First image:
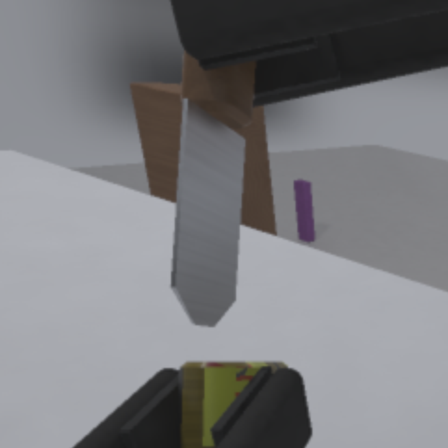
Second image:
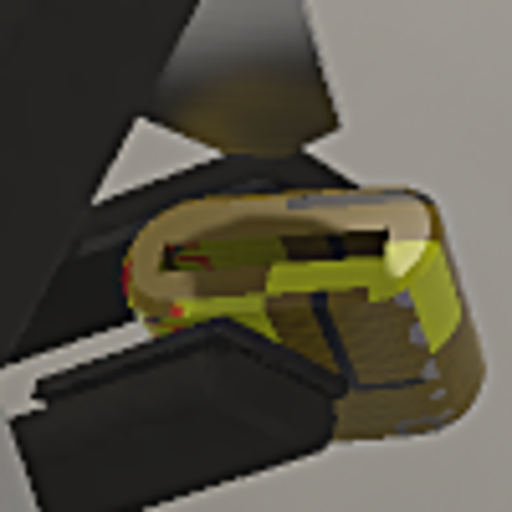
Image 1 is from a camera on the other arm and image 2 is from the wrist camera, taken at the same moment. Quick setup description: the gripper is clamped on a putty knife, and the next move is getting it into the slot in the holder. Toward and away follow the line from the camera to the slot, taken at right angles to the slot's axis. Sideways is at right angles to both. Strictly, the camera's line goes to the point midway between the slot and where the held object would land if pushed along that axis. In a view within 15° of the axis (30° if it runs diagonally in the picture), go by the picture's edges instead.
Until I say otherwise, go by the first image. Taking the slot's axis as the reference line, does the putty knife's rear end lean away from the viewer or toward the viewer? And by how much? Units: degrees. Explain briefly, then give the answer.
Tip at [203, 326]
50 mm back along its center line: [216, 131]
If it were straight, that would be at [208, 129]
The difference has a component of 1.3 px away from the viewer
At about 1.31 px/mm, that's 1.3 / 1.31 = 1.0 mm
Its rear end leans asin(1.0 / 50) = 1° that way, so its tip points toward the viewer
Final answer: Away, 1 deg
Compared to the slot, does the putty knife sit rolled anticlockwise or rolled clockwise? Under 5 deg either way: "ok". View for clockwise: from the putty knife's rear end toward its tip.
Clockwise
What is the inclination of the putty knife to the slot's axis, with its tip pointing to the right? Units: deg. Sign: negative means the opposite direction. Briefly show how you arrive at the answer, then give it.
Tip at [203, 326]
50 mm back along its center line: [216, 131]
If it were straight, that would be at [208, 129]
The difference has a component of 7.7 px to the right
At about 4.7 px/mm, that's 7.7 / 4.7 = 1.6 mm
Its rear end leans asin(1.6 / 50) = 2° that way, so its tip points to the left
Final answer: -2
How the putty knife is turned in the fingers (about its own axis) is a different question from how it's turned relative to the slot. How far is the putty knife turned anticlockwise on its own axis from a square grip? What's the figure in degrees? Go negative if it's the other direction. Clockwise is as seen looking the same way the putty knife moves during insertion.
-5
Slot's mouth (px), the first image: [241, 361]
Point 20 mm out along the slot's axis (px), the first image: [242, 283]
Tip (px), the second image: [254, 152]
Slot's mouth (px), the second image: [275, 250]
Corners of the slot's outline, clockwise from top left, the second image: [164, 244], [390, 228], [385, 257], [156, 273]
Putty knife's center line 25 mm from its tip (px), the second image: [209, 37]
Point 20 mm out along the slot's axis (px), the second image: [236, 163]
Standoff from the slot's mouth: 8.8 mm
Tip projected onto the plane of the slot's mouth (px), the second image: [270, 190]
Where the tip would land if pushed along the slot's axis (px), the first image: [202, 361]
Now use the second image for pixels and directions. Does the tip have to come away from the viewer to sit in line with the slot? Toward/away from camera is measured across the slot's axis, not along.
No
